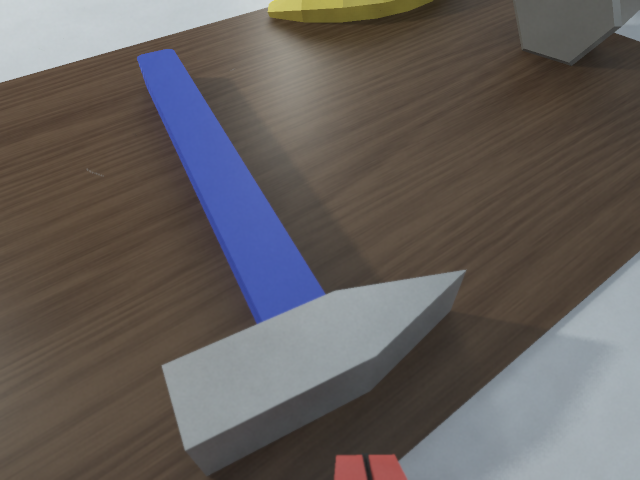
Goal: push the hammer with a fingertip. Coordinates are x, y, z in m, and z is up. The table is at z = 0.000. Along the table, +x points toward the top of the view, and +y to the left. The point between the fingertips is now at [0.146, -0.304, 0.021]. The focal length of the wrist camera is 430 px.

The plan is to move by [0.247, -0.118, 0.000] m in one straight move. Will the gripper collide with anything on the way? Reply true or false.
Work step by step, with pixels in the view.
Path of the gripper's tip: [364, 469] to [522, 40]
Height above the table: 0.021 m to 0.021 m
After 0.031 m, a finger hits the hammer at [379, 352].
Answer: true
